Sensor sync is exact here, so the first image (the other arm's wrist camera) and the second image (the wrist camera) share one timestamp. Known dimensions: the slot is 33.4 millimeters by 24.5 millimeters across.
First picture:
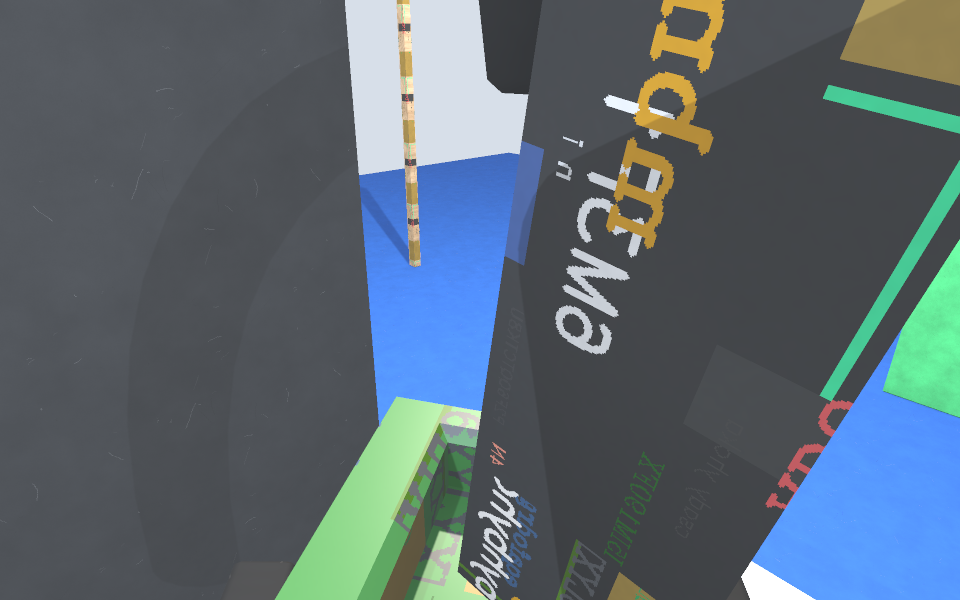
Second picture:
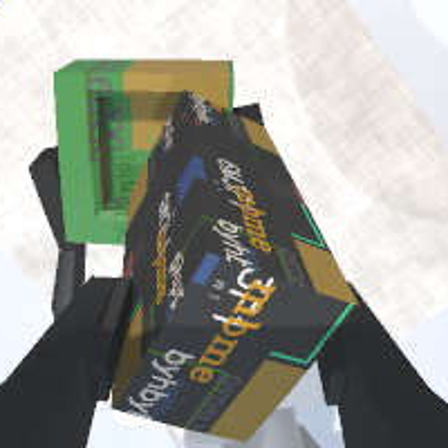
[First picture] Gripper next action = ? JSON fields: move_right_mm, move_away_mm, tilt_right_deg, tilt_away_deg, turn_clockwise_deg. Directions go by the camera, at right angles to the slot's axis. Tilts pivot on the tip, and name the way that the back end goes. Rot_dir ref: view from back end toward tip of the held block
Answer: {"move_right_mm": -14.8, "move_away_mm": 0.5, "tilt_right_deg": -6, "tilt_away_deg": 4, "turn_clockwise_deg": -26}
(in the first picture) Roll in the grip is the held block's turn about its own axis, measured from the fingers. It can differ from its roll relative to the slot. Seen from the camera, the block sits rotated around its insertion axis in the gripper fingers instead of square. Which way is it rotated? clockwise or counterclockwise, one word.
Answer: clockwise
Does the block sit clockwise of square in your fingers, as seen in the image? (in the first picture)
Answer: Yes
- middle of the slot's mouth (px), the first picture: (499, 533)
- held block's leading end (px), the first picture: (615, 546)
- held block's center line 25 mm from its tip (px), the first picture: (673, 403)
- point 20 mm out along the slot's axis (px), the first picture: (503, 415)
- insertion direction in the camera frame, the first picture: [-0.01, 0.87, 0.49]
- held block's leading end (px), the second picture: (196, 161)
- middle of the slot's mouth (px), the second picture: (141, 158)
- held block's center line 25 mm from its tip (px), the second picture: (203, 206)
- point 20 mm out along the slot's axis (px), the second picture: (129, 186)
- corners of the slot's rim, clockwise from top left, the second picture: (94, 98), (186, 99), (187, 216), (101, 213)
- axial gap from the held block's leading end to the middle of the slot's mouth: 1.9 mm
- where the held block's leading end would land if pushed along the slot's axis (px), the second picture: (196, 159)
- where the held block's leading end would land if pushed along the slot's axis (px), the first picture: (613, 556)
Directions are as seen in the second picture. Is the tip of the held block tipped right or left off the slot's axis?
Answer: left
